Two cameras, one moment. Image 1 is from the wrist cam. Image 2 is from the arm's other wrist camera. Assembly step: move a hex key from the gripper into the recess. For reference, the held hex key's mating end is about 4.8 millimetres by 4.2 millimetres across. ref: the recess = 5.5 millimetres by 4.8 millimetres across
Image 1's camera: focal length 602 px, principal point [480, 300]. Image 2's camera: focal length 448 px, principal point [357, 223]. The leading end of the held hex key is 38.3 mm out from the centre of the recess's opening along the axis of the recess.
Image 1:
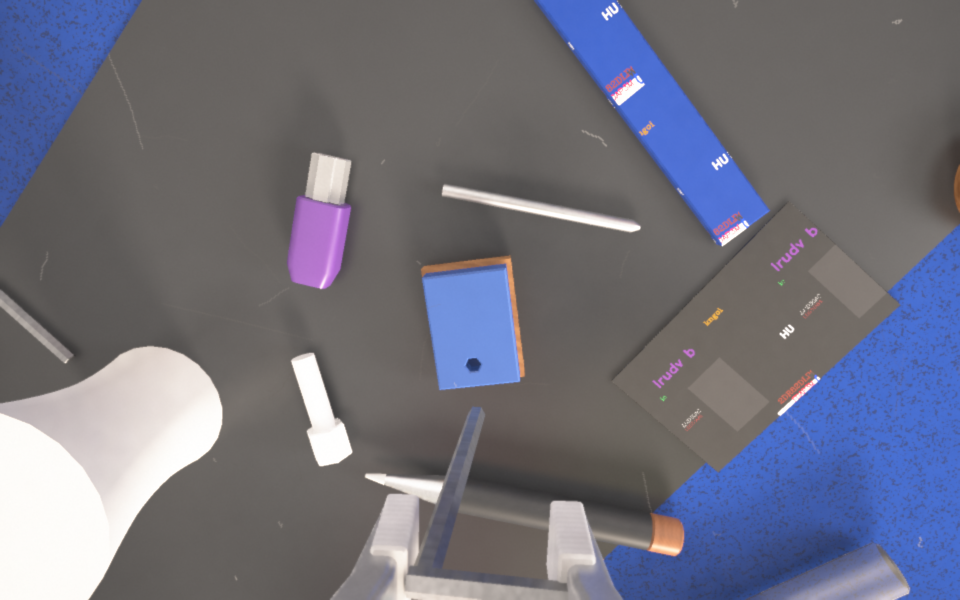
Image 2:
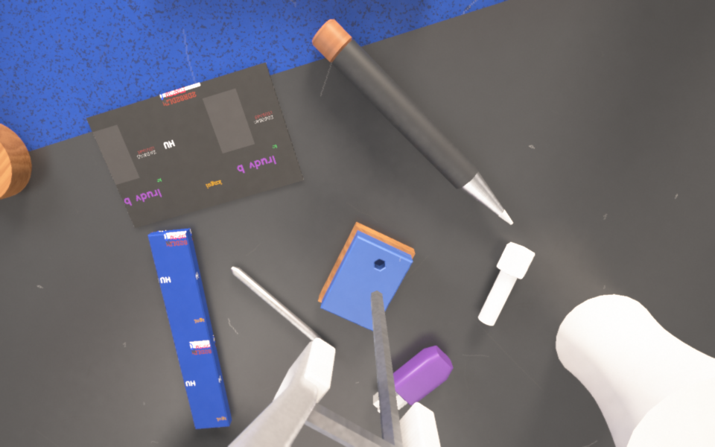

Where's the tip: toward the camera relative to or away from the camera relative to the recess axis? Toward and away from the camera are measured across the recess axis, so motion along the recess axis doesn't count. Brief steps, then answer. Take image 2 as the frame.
Image 2: tip at [376, 295], recess at [379, 264]
Image 1: tip at [476, 413], recess at [473, 365]
Let g be the gap along the axis, d the offset away from image 2's camera, and s the offset to the right in image 2
s ≈ -2.4 mm
In image 2 it looks 11.2 mm out along the axis: 0.37 g + 0.93 d + 0.01 s = 11.2
In image 1 it looks 12.9 mm out along the axis: 0.33 g - 0.6 d + 0.73 s = 12.9
Solving: g = 38.5 mm, d = -3.2 mm
Answer: Toward
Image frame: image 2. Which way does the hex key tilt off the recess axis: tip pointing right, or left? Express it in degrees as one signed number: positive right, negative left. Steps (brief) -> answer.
Tip at [376, 295]
50 mm back along its center line: [386, 387]
If it were straight, that would be at [381, 378]
The difference has a component of 3.7 px right
At about 3.77 px/mm, that's 3.7 / 3.77 = 1.0 mm
Its back end leans asin(1.0 / 50) = 1° that way, so its tip points left
Answer: -1
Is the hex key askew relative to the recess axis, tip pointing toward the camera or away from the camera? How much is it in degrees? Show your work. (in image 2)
Tip at [376, 295]
50 mm back along its center line: [386, 387]
If it were straight, that would be at [381, 378]
The difference has a component of 9.4 px away from the camera
At about 3.24 px/mm, that's 9.4 / 3.24 = 2.9 mm
Its back end leans asin(2.9 / 50) = 3° that way, so its tip points toward the camera
Answer: Toward, 3 deg
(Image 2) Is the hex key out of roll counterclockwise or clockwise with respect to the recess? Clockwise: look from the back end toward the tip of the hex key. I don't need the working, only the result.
Clockwise
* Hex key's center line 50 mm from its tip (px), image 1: [446, 507]
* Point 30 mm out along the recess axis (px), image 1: [465, 398]
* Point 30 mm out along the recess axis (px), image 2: [382, 293]
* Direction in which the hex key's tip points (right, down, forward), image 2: [-0.01, -0.34, 0.94]
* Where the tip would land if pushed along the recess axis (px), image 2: [373, 258]
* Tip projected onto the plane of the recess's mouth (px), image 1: [484, 368]
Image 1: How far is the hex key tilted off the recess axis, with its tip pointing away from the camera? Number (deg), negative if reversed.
+1
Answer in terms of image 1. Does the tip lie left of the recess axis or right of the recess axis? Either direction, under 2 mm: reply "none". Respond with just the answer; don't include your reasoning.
Right
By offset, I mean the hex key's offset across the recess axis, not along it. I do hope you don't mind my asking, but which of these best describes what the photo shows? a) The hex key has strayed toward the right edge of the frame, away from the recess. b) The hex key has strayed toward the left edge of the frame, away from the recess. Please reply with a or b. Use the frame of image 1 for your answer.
a
